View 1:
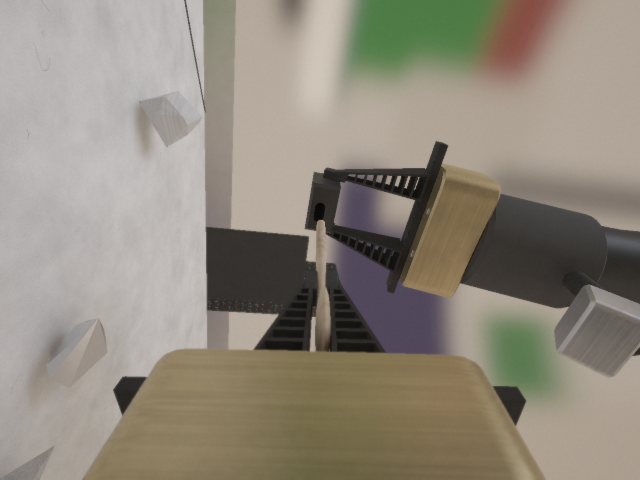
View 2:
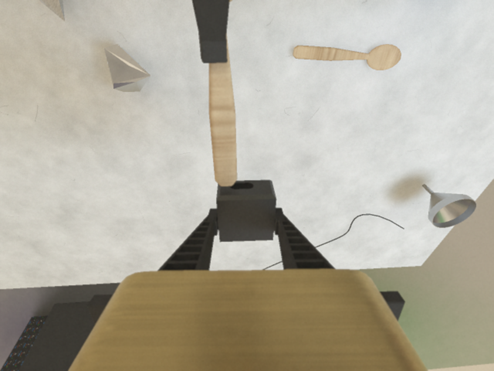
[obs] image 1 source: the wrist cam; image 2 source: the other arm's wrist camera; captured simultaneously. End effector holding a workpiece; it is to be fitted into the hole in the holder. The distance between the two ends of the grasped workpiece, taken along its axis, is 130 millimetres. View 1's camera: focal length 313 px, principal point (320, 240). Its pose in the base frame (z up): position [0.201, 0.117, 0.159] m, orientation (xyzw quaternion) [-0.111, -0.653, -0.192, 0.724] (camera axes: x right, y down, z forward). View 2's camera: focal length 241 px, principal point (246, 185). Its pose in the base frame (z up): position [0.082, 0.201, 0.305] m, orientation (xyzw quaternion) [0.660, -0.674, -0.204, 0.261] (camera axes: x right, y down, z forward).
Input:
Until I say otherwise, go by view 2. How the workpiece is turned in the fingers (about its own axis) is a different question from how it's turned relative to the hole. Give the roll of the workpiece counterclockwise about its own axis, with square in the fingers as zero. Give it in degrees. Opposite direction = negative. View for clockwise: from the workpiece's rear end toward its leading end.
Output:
-4
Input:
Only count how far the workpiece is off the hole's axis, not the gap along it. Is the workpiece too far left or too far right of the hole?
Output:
left
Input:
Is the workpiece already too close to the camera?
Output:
Yes
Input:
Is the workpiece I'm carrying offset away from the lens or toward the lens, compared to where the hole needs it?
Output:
It's offset toward the lens.
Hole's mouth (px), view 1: (319, 212)
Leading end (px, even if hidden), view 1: (320, 226)
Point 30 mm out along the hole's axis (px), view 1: (318, 228)
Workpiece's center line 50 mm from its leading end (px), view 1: (321, 258)
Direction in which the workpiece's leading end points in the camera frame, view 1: [-0.01, -0.42, 0.91]
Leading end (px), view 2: (226, 184)
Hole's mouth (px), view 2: (241, 185)
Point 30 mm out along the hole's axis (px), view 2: (241, 141)
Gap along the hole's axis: 2.9 mm
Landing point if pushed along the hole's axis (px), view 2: (226, 188)
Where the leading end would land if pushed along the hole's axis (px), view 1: (320, 225)
